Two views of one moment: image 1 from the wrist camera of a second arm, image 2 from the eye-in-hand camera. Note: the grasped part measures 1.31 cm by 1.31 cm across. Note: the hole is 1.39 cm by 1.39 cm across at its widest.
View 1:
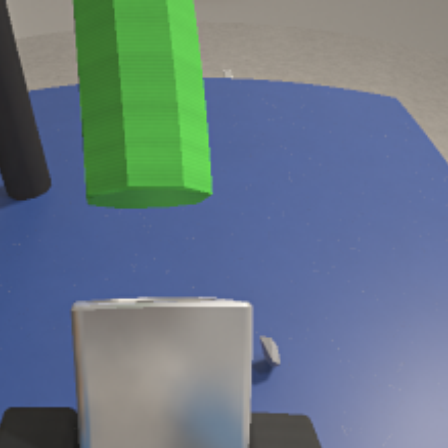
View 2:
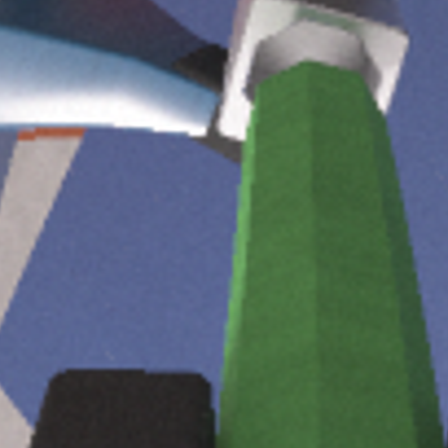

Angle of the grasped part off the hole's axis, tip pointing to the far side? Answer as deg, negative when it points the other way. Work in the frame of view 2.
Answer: 0
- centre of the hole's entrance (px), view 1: [152, 299]
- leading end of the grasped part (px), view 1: [147, 199]
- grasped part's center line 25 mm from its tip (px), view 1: [132, 9]
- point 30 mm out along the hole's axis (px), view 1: [136, 52]
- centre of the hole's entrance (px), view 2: [312, 84]
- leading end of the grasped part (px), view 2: [315, 122]
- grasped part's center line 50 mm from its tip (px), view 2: [328, 425]
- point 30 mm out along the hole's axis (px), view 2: [319, 202]
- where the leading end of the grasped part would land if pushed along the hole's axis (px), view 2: [313, 84]
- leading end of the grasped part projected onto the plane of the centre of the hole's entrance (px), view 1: [152, 299]
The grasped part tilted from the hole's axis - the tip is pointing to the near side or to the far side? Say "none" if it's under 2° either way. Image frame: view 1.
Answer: none
